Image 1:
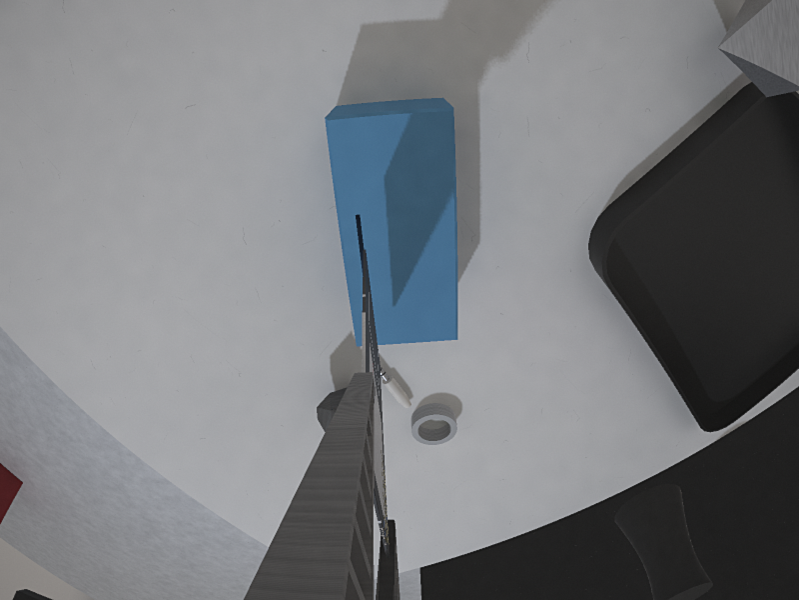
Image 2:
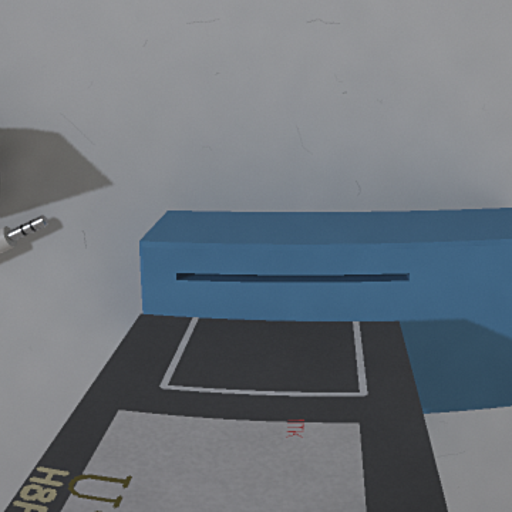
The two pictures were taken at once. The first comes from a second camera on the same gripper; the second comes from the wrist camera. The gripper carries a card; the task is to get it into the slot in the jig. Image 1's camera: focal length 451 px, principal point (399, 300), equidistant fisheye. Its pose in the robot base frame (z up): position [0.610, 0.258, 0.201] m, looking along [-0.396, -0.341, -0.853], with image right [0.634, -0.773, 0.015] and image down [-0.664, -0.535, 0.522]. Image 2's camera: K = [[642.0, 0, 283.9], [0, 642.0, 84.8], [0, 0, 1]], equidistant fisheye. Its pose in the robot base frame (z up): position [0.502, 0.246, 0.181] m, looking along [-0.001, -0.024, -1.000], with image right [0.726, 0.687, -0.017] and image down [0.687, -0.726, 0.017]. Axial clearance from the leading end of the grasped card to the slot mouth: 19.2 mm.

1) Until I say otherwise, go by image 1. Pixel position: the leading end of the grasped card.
(372, 311)

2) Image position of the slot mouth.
(365, 276)

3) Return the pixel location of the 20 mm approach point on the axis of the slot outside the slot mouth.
(362, 302)

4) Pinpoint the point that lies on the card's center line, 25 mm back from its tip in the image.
(373, 354)

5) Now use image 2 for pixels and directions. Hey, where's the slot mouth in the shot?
(292, 278)

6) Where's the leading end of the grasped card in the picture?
(267, 321)

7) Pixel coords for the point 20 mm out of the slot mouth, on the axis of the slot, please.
(292, 309)

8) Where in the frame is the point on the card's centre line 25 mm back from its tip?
(255, 380)

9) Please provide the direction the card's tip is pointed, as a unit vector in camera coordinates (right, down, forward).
[0.06, -0.06, 1.00]

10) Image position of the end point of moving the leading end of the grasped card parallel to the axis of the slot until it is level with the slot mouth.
(271, 291)

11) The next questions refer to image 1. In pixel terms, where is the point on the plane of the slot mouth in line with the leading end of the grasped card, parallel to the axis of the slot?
(374, 286)

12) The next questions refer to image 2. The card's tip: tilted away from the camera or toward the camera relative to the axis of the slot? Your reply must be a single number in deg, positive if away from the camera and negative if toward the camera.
-3

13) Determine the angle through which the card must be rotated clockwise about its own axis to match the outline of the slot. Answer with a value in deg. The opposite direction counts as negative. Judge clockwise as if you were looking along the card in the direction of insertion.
0

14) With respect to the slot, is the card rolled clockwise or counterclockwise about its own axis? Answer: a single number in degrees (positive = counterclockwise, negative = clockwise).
0

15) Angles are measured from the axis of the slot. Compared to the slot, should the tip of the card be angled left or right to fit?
Left.

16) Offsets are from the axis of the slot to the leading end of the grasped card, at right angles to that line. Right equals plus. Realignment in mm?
4.8 mm

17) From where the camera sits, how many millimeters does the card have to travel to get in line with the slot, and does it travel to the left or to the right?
4.8 mm, to the right

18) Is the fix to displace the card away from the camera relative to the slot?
No

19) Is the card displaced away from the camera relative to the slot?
Yes

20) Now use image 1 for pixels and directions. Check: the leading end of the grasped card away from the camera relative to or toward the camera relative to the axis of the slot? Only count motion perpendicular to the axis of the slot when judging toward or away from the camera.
Away

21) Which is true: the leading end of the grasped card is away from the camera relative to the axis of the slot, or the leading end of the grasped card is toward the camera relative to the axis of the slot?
Away

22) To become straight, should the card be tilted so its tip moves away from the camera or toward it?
It should be tilted so its tip moves away from the camera.

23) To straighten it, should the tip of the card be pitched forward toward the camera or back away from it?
The tip should be pitched back away from the camera.
